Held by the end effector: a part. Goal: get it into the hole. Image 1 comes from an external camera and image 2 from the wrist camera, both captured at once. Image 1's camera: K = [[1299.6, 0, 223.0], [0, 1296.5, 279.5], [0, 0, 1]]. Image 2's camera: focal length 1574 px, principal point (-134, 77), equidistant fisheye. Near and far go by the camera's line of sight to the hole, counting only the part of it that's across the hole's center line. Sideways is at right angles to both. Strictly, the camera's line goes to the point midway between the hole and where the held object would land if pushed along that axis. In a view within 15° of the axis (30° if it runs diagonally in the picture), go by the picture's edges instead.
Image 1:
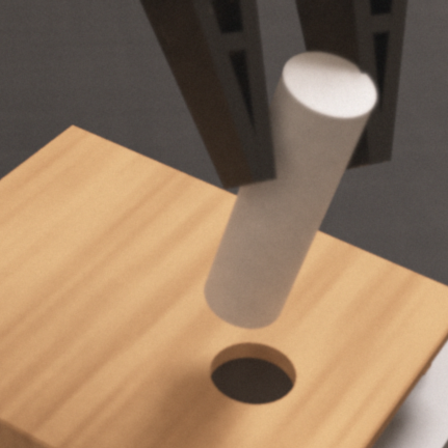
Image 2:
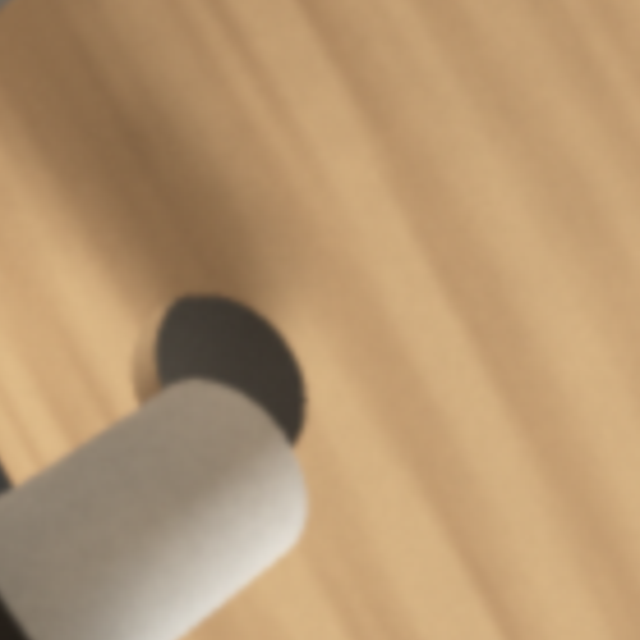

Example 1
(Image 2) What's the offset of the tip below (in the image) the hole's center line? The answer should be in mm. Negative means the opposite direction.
4.5

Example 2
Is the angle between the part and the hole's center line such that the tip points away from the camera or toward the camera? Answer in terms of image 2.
Toward

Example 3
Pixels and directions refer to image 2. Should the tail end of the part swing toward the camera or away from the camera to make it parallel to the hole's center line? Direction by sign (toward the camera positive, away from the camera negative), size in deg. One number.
11.6

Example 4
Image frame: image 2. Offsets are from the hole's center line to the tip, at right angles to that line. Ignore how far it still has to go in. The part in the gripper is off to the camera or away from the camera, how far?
To the camera, 4.0 mm.
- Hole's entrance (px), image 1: (253, 372)
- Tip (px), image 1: (243, 297)
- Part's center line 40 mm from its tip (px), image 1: (322, 103)
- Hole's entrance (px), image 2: (216, 387)
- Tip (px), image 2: (223, 472)
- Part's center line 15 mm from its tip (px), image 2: (55, 592)
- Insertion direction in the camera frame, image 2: [0.63, -0.21, 0.75]
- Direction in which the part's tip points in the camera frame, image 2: [0.75, -0.29, 0.59]
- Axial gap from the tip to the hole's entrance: 10.7 mm
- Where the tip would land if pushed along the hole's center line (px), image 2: (297, 406)
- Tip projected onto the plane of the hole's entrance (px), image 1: (237, 347)

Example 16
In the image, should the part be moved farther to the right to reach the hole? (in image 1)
Yes

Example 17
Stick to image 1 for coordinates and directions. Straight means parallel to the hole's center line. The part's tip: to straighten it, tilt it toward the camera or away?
Toward, by 5.7°.
